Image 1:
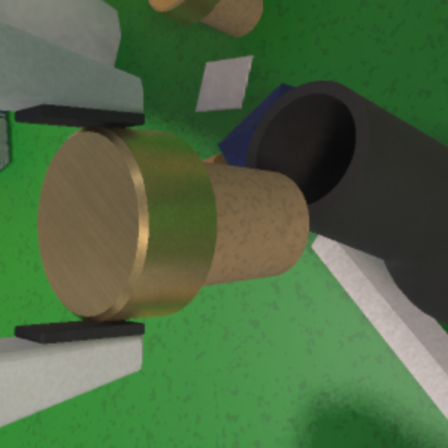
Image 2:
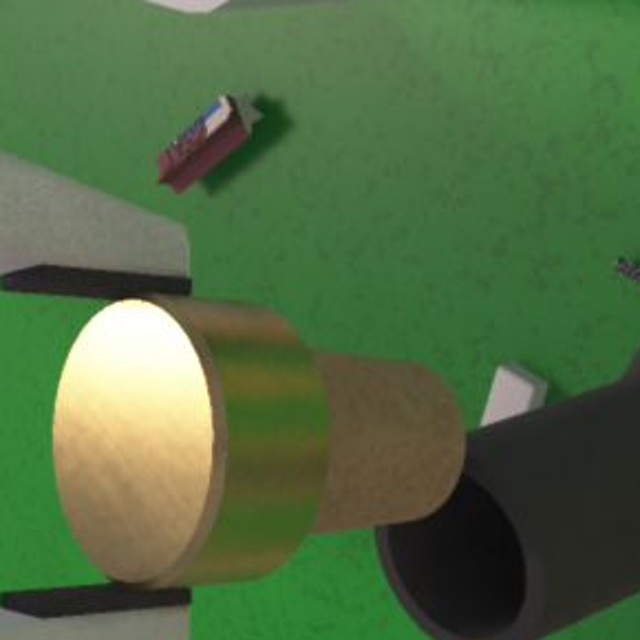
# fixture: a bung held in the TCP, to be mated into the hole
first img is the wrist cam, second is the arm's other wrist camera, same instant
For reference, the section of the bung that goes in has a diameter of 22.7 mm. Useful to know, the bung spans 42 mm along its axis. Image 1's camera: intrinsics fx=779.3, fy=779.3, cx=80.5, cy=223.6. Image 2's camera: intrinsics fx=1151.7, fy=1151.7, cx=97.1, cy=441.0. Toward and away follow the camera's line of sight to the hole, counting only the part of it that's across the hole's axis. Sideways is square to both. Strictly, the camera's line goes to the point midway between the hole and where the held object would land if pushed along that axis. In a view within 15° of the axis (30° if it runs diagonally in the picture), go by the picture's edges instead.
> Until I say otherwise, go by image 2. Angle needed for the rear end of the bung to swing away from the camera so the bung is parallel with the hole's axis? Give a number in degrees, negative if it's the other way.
8
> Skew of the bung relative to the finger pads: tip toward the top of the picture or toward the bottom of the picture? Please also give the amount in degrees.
0 degrees
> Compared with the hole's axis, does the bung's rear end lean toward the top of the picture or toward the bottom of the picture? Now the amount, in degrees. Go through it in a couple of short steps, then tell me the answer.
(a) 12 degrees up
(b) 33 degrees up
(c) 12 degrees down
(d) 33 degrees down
Tip at (401, 441)
30 mm back along its center line: (215, 441)
If it were straight, that would be at (210, 504)
The difference has a component of 55.0 px toward the top of the picture
At about 8.82 px/mm, that's 55.0 / 8.82 = 6.2 mm
Its rear end leans asin(6.2 / 30) = 12° that way, so its tip points toward the bottom of the picture
Answer: a
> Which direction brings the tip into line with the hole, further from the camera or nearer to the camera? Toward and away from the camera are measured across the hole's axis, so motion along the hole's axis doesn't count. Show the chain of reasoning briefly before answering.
Image 2: tip at (401, 441), hole at (452, 553)
Image 1: tip at (267, 224), hole at (303, 150)
Let g be the gap along the axis, d the offset away from image 2's camera, and s the offset downward in image 2
s ≈ -15.6 mm
In image 2 it looks 0.0 mm out along the axis: 0.74 g + 0.67 d + 0.04 s = 0.0
In image 1 it looks -0.8 mm out along the axis: 0.66 g - 0.56 d + 0.5 s = -0.8
Solving: g = 5.9 mm, d = -5.6 mm
Answer: further
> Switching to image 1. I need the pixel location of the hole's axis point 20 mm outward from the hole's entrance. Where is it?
(236, 117)
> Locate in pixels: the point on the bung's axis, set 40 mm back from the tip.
(94, 224)
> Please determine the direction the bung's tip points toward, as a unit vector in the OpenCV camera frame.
[0.84, 0.00, 0.54]
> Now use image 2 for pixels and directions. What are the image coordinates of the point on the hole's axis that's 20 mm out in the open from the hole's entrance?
(337, 599)
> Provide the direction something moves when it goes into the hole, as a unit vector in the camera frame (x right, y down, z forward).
[0.85, -0.24, 0.47]
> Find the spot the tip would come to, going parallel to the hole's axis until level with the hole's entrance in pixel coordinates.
(434, 430)
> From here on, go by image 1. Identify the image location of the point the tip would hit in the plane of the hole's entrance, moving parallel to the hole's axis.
(287, 231)
